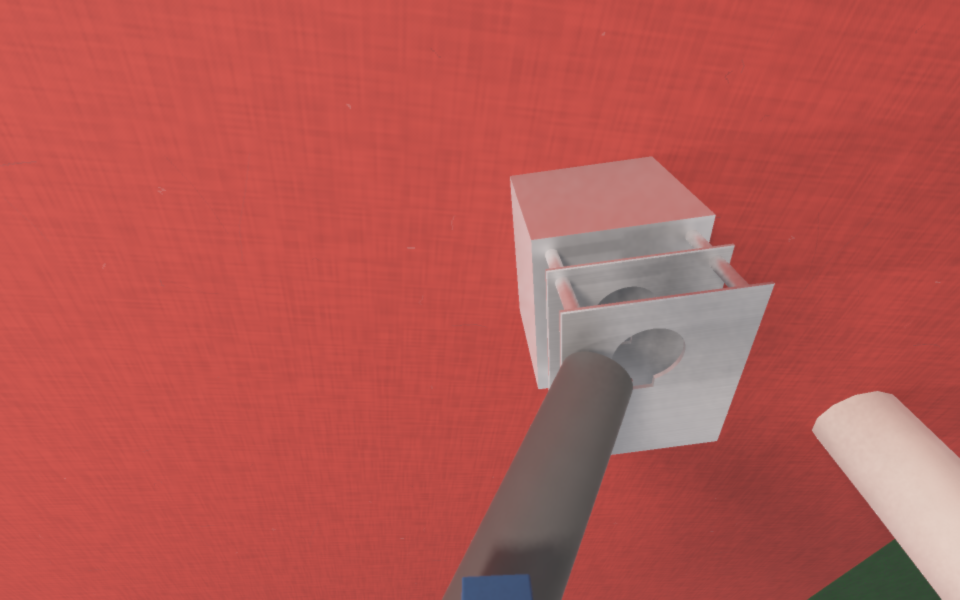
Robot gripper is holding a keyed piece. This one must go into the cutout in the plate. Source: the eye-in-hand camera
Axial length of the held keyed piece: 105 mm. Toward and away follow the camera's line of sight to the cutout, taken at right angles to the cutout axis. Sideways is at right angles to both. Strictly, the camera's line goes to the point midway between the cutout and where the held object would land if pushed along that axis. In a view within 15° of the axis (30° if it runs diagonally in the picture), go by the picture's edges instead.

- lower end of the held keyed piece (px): (596, 378)
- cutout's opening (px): (648, 356)
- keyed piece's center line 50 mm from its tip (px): (535, 520)
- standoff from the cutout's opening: 6.5 mm
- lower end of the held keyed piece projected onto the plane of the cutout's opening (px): (590, 364)
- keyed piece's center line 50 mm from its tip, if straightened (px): (656, 538)
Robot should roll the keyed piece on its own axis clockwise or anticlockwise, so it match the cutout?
anticlockwise
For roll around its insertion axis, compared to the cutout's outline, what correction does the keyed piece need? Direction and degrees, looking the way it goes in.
Counterclockwise 6°
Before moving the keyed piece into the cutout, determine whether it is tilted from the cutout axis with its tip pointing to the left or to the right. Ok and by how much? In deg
right, 31°
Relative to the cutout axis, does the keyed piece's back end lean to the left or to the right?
left
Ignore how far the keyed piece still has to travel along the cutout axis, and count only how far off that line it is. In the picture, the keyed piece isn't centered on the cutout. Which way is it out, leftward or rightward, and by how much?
Leftward, 18.1 mm
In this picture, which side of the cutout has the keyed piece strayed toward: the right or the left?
It has strayed toward the left.
